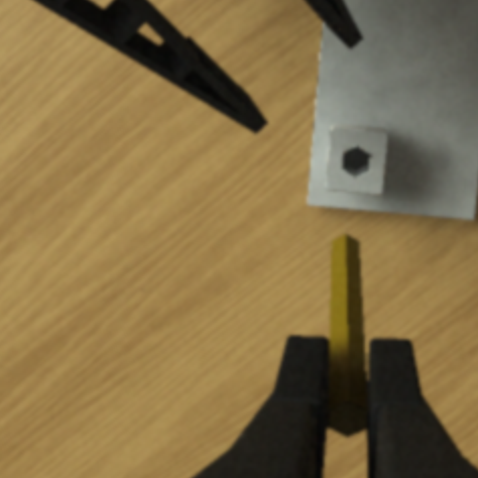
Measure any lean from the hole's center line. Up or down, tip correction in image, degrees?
Down 12°
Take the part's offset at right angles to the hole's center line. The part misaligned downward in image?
Yes
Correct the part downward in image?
No
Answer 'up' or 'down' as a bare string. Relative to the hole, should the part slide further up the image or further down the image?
up
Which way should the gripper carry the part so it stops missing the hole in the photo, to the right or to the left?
It should carry it to the right.
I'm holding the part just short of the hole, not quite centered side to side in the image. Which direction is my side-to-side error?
Leftward.
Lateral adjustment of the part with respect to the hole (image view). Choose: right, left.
Right
